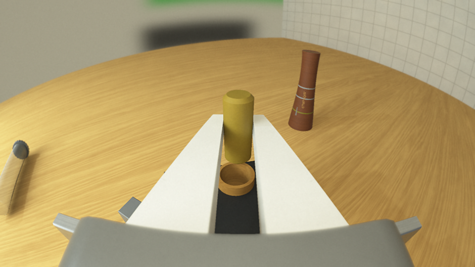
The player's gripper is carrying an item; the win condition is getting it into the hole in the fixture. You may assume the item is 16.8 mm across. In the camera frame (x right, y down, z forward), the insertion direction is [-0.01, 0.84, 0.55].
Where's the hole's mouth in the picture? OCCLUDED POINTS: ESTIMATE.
[235, 173]
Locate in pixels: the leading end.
[237, 157]
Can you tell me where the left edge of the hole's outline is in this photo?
[219, 173]
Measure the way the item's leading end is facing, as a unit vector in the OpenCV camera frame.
[-0.01, 0.84, 0.55]
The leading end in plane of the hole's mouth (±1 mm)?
Yes
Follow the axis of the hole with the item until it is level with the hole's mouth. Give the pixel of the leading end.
[237, 157]
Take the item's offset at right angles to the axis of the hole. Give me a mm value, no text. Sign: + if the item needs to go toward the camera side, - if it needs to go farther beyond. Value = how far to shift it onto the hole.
14.8
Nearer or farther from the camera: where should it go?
nearer
